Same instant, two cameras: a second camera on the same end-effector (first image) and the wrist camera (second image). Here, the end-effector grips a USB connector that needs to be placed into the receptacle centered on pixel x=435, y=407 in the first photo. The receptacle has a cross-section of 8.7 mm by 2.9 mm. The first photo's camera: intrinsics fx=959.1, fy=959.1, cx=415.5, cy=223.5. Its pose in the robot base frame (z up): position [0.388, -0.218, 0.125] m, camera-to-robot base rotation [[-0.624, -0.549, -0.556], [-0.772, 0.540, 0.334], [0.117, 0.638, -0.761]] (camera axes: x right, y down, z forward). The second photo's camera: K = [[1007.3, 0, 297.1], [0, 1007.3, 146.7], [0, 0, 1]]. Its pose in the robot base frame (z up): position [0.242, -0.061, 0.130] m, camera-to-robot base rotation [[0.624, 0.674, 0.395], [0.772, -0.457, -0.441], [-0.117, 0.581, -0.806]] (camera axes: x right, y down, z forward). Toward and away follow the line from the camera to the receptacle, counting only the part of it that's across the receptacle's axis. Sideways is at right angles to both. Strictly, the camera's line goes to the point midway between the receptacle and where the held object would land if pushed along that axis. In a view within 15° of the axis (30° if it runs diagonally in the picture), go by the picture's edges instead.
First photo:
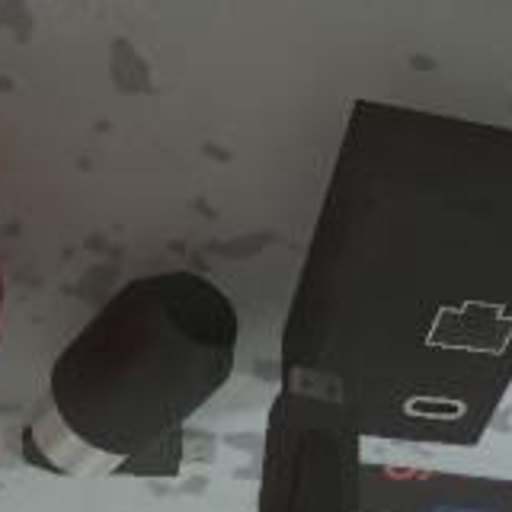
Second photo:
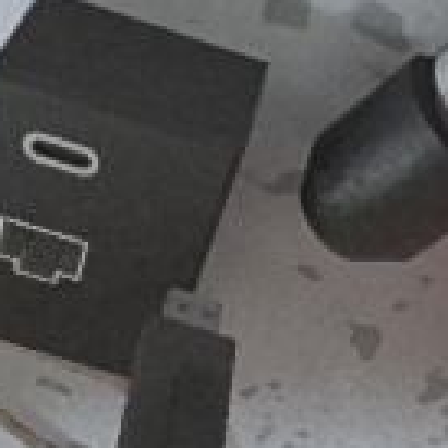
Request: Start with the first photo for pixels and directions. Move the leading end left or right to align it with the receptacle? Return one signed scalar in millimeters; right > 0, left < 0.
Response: 18
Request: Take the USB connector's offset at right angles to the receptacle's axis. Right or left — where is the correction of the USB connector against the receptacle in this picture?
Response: Right
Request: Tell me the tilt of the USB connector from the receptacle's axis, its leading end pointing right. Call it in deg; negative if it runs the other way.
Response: 4
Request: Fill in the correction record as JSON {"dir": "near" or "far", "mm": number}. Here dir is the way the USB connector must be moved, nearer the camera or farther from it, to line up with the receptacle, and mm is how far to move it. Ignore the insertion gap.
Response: {"dir": "far", "mm": 20}
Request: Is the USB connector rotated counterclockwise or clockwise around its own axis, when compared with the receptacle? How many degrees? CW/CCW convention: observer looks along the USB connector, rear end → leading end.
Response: clockwise, 6°
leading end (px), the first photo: [316, 376]
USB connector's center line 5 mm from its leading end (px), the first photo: [315, 401]
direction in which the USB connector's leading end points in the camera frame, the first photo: [-0.04, -0.60, 0.80]
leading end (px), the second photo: [194, 299]
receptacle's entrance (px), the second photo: [61, 154]
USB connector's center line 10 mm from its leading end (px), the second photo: [185, 354]
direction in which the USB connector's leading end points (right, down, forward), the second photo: [0.04, -0.63, 0.78]
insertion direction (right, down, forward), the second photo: [0.12, -0.58, 0.81]
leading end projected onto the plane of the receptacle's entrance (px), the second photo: [204, 265]
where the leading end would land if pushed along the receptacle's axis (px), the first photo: [314, 341]
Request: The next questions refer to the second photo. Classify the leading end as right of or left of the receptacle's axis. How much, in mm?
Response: right, 25 mm
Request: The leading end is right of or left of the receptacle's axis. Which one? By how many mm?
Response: right, 25 mm
